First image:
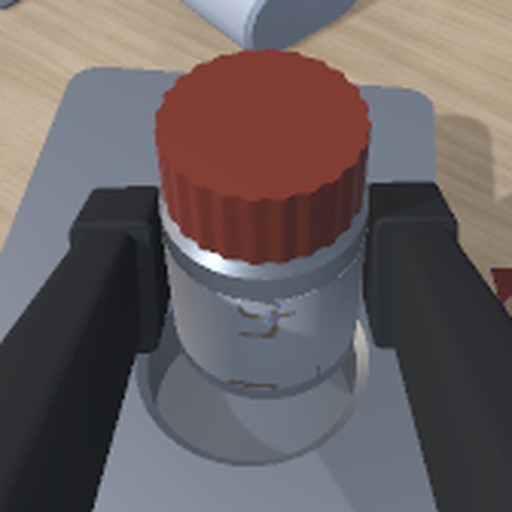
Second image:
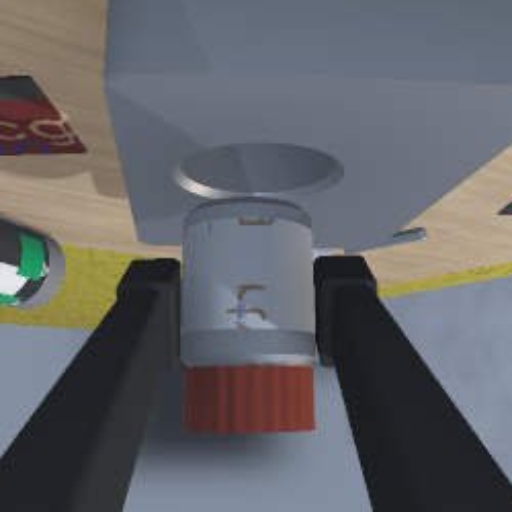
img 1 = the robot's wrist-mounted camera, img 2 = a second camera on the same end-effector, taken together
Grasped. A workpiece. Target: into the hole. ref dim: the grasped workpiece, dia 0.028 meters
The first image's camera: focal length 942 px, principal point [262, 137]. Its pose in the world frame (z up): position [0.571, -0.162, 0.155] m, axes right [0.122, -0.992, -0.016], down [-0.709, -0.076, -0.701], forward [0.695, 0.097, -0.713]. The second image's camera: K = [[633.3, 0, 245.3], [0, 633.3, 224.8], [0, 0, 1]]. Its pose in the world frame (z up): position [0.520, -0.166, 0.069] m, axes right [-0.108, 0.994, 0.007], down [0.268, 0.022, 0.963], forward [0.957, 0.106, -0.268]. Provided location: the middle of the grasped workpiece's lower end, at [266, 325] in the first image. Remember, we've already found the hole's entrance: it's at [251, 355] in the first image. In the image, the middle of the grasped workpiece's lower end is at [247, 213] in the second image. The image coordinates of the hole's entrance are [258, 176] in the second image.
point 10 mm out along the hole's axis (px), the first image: [250, 320]
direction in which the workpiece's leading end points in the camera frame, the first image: [0.01, 0.70, 0.71]
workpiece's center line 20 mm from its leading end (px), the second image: [247, 304]
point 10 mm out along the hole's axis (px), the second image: [258, 219]
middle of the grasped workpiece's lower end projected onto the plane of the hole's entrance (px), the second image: [247, 176]
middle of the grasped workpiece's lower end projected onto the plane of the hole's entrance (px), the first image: [267, 354]

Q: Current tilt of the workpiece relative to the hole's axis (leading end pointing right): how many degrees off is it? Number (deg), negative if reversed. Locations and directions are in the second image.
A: 0

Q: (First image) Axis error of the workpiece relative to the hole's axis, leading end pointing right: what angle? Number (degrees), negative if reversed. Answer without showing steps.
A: 0
